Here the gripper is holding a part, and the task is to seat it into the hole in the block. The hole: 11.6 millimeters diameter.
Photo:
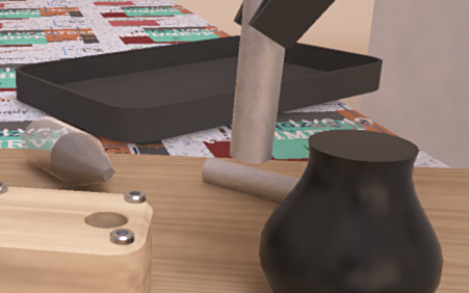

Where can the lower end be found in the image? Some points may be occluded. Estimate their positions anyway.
(250, 154)

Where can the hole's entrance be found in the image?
(106, 218)

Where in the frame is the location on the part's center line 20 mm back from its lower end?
(258, 81)

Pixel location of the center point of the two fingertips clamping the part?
(259, 34)

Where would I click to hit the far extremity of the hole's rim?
(108, 210)

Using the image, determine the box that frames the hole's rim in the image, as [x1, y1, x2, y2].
[84, 210, 127, 227]

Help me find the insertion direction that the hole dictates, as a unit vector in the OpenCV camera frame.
[0.00, 0.94, 0.35]

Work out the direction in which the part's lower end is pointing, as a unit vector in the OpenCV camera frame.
[0.00, 0.90, 0.45]

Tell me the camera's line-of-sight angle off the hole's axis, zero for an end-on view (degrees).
66.0°

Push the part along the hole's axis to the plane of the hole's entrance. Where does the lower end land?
(245, 217)

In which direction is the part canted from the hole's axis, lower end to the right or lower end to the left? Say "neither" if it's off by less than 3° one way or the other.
neither

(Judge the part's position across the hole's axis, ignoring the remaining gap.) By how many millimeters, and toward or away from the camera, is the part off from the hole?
5 mm away from the camera.

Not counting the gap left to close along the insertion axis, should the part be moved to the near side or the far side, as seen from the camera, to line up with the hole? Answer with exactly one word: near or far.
near

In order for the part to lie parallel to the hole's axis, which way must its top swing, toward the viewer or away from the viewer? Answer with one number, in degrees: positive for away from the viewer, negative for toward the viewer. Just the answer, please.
+5.9

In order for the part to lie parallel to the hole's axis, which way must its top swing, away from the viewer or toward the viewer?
away

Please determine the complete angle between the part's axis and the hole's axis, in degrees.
5.9°
